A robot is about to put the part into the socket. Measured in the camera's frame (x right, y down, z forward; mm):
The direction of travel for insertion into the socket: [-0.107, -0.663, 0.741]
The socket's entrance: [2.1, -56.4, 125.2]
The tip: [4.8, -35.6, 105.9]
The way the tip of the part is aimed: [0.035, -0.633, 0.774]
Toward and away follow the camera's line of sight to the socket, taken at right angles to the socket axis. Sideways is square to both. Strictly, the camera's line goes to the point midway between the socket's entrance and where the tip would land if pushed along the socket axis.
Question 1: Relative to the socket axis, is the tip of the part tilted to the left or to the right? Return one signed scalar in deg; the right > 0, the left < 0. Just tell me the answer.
6.7

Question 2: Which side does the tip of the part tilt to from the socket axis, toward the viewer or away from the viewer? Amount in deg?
Away, 5.2 degrees

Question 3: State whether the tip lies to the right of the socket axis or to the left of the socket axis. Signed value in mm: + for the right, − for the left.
-1.2

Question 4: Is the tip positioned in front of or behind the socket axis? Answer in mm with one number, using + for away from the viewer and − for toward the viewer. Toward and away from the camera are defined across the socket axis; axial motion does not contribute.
2.3
